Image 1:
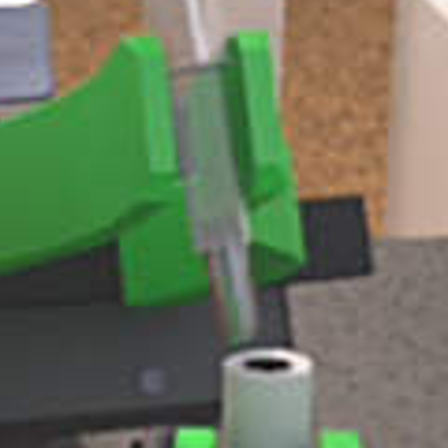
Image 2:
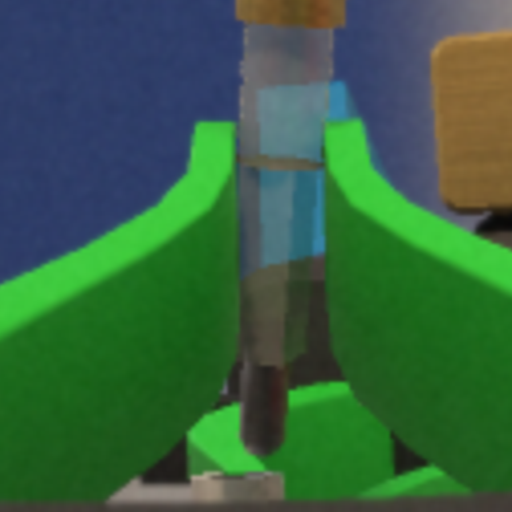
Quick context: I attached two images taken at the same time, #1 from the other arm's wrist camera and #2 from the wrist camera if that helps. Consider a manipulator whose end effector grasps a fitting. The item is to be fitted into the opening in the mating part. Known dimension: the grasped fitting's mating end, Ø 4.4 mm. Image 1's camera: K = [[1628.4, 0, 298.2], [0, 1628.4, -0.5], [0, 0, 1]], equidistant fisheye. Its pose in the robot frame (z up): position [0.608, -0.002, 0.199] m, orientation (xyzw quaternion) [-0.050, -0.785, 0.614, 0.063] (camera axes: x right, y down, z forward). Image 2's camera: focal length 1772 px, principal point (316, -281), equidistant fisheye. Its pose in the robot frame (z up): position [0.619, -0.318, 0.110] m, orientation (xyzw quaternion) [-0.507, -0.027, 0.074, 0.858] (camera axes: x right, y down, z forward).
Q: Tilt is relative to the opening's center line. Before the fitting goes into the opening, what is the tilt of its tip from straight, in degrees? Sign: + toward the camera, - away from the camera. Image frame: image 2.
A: -16°
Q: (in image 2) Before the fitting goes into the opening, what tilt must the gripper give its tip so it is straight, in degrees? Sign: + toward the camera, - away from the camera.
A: +16°
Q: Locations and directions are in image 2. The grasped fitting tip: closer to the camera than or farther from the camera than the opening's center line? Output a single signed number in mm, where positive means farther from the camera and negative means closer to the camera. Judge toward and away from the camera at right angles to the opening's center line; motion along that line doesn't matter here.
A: -1.6
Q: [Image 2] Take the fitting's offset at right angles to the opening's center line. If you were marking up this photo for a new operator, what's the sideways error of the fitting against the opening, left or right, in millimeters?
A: Right, 2.4 mm
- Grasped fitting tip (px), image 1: (240, 340)
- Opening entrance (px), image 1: (267, 364)
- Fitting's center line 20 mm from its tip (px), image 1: (205, 147)
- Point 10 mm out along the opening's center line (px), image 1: (268, 270)
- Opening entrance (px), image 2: (236, 475)
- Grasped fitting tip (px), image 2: (261, 451)
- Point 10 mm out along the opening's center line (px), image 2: (232, 372)
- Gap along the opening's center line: 2.3 mm
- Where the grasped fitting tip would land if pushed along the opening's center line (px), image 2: (262, 475)
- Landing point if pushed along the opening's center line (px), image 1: (240, 361)
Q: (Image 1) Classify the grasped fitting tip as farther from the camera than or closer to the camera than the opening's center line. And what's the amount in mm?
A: 0.8 mm farther
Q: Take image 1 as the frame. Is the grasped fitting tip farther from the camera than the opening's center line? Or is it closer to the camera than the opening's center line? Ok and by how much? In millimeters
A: 0.8 mm farther
